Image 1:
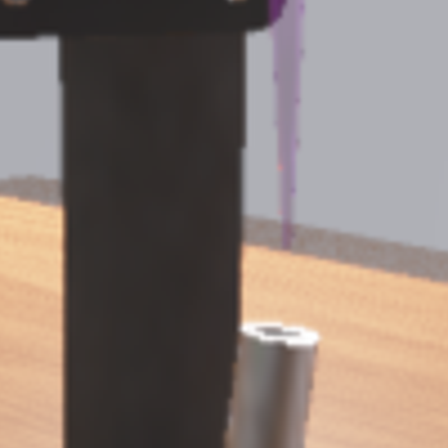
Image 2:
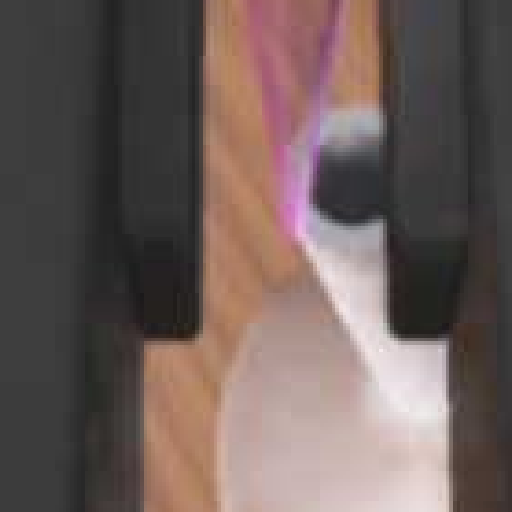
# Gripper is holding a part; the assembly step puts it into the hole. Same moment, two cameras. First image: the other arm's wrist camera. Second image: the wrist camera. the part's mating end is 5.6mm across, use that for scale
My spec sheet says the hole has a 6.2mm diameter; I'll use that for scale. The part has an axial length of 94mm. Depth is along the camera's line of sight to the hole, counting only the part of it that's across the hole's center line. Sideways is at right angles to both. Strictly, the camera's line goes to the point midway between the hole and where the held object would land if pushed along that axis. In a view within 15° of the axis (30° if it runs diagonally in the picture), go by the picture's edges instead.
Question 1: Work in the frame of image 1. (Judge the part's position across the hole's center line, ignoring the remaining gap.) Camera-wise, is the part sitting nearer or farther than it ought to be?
farther

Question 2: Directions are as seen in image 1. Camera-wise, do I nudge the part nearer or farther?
nearer

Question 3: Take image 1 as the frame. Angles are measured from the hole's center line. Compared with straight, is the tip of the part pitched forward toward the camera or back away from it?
The tip is pitched back away from the camera.

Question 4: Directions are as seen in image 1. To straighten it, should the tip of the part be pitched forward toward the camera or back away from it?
The tip should be pitched forward toward the camera.

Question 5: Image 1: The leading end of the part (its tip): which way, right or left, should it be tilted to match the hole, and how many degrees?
Left, 7°

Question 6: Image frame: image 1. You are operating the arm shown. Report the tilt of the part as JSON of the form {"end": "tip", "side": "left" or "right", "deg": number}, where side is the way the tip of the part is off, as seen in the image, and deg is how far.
{"end": "tip", "side": "right", "deg": 7}
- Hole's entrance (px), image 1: (280, 332)
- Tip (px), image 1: (287, 247)
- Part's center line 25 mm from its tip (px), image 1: (287, 38)
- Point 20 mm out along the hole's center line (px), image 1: (302, 164)
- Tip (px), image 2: (293, 230)
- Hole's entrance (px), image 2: (354, 178)
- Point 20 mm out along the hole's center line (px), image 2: (305, 65)
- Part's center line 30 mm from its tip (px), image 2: (291, 32)
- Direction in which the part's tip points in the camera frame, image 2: [0.04, 0.45, 0.89]
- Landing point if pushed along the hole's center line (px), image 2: (317, 274)
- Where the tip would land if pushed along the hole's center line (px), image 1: (277, 322)
